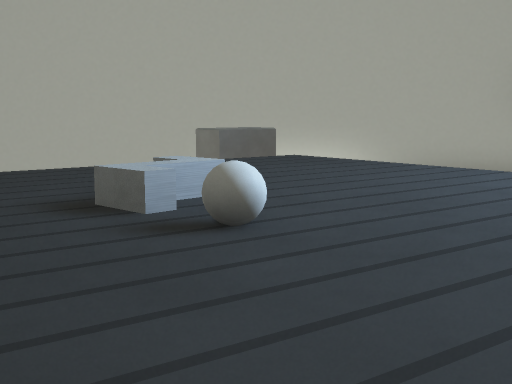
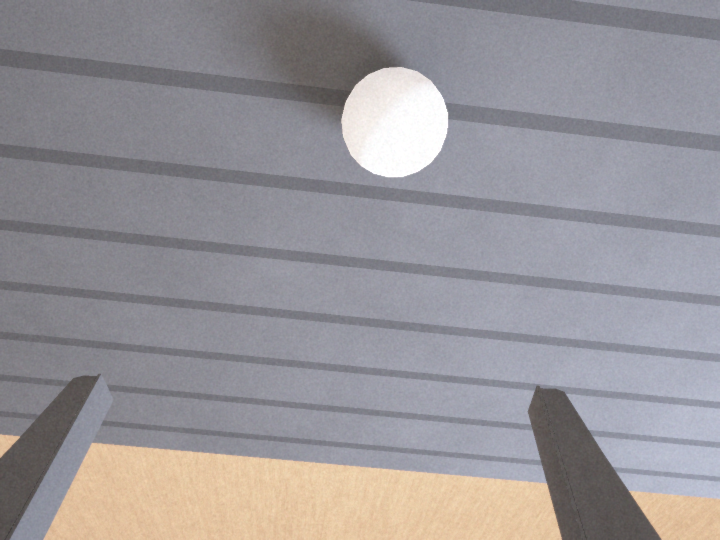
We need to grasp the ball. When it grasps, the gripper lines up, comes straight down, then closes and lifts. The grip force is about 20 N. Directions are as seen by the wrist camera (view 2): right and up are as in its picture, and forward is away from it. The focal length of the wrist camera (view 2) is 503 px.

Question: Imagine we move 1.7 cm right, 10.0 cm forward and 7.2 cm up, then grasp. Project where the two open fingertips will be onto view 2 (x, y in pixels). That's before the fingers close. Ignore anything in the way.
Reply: (279, 143) and (486, 146)

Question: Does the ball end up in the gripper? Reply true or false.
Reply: false

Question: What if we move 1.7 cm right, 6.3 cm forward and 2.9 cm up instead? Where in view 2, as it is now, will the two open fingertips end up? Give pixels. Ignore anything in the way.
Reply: (259, 249) and (516, 254)

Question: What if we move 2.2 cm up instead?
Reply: (107, 271) and (531, 281)

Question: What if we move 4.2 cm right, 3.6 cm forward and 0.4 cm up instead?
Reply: (336, 340) and (647, 347)

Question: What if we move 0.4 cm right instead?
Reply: (131, 386) and (555, 398)

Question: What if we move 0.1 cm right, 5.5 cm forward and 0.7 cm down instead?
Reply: (201, 367) and (470, 374)

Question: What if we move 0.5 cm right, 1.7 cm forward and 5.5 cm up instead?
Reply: (166, 127) and (528, 132)
